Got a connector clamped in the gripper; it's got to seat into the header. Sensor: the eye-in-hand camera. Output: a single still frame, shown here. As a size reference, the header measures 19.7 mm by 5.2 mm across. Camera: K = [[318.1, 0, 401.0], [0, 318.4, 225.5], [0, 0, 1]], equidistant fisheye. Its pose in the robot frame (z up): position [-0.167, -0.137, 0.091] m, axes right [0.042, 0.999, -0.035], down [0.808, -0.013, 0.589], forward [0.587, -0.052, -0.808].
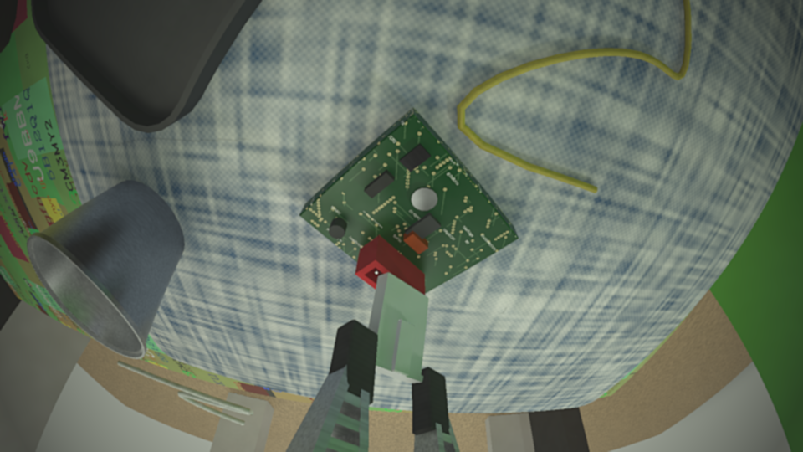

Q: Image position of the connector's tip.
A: (404, 286)
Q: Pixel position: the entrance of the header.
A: (391, 287)
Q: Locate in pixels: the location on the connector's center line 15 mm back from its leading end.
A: (398, 330)
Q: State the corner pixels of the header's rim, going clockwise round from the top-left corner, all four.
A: (364, 274), (375, 267), (416, 299), (405, 305)
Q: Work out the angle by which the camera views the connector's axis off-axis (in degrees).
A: 61
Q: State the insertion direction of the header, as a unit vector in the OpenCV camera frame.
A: [0.03, -0.59, 0.81]
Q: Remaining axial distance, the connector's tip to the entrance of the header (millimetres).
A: 1.6 mm
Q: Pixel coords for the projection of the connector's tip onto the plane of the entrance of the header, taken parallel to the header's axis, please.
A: (404, 283)
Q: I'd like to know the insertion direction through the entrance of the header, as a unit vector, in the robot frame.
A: [0.00, 0.00, -1.00]
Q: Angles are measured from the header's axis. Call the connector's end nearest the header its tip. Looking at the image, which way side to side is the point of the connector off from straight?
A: Right
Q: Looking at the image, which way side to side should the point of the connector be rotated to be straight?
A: Left
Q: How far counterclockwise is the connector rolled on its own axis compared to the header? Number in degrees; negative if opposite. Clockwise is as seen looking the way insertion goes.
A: 0
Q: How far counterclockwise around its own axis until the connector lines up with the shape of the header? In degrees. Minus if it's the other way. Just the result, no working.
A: 0
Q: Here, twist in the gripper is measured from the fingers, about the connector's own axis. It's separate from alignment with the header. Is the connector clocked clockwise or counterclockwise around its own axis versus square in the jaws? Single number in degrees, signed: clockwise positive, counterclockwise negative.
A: 1
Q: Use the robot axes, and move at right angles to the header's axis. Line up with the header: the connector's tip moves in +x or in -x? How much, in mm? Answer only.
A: 2.1 mm +x
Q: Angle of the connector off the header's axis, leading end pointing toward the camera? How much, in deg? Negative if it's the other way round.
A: 14
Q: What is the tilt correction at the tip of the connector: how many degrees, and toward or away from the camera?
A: 14° away from the camera
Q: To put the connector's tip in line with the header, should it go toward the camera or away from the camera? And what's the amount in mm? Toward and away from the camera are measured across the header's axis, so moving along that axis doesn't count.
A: 2.5 mm away
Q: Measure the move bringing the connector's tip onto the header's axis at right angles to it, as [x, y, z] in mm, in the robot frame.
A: [2.1, -4.5, 0.0]
